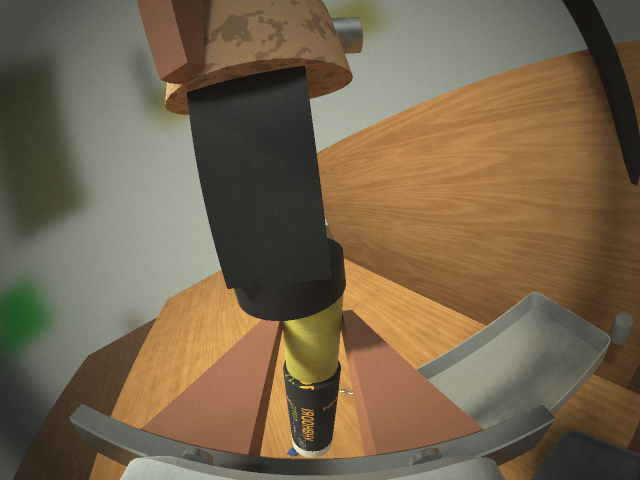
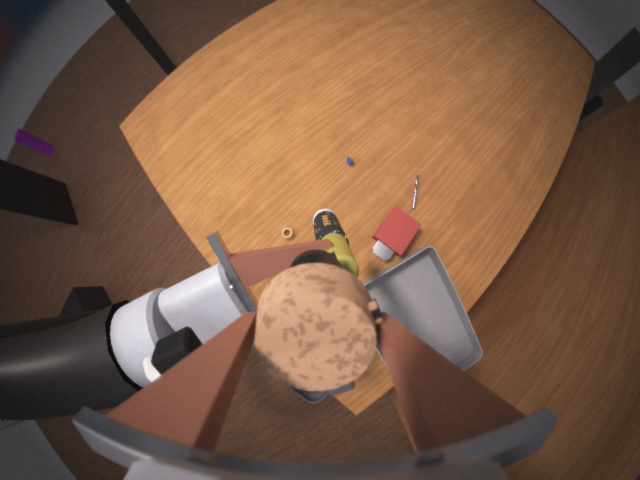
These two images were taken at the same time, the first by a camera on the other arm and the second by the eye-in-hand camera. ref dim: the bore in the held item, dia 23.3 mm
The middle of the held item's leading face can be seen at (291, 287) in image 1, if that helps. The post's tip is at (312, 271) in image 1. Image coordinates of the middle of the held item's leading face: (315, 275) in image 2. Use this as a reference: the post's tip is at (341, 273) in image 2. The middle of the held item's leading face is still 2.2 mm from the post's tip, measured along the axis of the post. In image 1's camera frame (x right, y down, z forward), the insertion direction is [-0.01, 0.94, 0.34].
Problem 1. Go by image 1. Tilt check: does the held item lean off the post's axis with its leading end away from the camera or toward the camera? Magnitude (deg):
toward, 1 degree

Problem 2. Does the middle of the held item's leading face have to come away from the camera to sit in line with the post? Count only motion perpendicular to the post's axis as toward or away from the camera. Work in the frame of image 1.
yes

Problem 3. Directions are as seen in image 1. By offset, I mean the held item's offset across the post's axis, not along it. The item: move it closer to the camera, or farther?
Farther

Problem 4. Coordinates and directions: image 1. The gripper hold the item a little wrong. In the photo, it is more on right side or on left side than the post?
Left side

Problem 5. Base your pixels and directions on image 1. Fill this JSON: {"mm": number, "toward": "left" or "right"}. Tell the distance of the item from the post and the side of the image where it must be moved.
{"mm": 6.4, "toward": "right"}

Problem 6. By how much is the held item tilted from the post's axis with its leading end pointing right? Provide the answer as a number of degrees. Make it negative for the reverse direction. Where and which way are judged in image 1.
+8

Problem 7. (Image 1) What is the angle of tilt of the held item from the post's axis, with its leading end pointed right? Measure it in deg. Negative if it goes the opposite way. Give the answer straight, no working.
+8
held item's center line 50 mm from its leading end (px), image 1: (260, 101)
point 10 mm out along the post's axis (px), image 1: (312, 244)
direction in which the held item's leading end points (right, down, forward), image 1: [0.13, 0.94, 0.33]
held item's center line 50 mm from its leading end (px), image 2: (315, 316)
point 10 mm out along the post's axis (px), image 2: (343, 281)
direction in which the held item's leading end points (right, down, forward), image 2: [-0.01, -0.17, 0.99]
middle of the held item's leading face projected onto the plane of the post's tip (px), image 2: (315, 274)
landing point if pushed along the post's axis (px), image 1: (291, 294)
